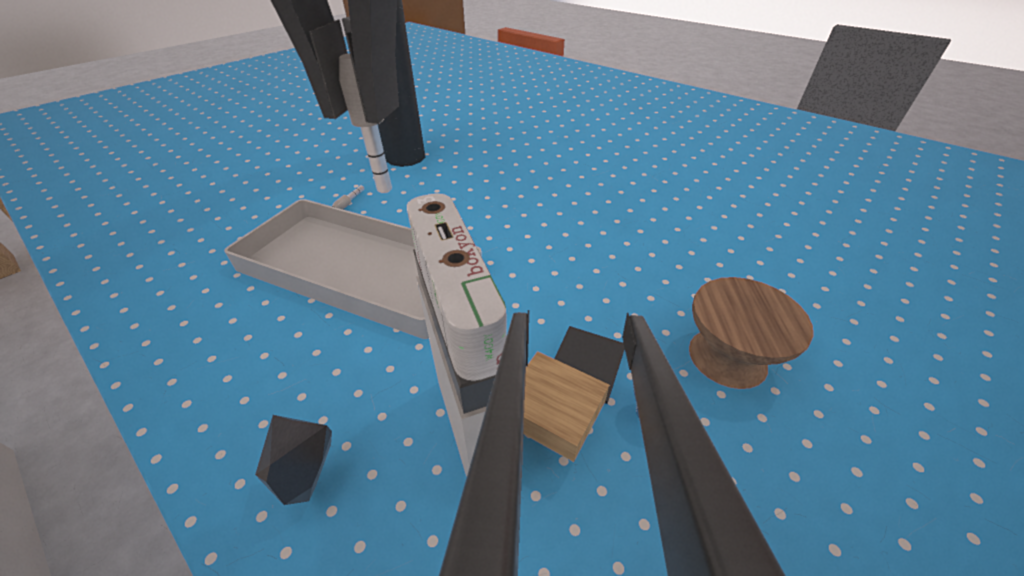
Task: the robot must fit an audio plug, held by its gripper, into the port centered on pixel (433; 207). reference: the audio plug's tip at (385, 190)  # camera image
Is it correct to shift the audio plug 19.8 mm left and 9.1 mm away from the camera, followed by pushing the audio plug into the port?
Not yet. That move goes the wrong way. Move the audio plug 19.8 mm right and 9.1 mm away from the camera. Then guide it straight in.

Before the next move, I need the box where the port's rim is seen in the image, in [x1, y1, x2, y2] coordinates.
[426, 203, 440, 211]

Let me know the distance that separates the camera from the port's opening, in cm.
21.3 cm

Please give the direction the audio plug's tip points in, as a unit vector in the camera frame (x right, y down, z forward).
[0.02, 0.73, 0.68]

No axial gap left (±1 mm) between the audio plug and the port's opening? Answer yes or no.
no

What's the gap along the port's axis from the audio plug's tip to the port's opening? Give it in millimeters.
17.6 mm

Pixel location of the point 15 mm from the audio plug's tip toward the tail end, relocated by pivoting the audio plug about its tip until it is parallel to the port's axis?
(377, 157)

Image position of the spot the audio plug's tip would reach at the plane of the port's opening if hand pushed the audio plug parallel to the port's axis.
(393, 224)
